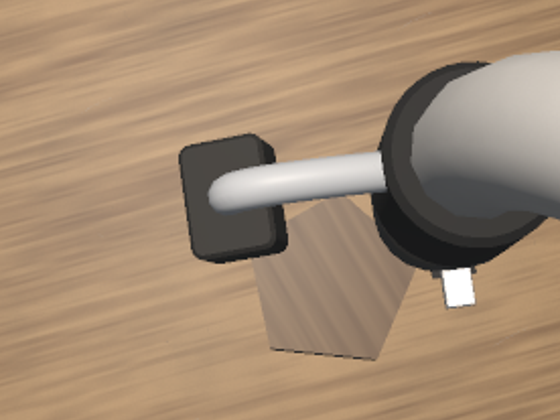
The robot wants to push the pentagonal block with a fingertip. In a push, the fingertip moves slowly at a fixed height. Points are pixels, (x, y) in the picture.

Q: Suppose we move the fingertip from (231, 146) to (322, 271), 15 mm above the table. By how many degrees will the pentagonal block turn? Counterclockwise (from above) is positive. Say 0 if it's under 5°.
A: 0
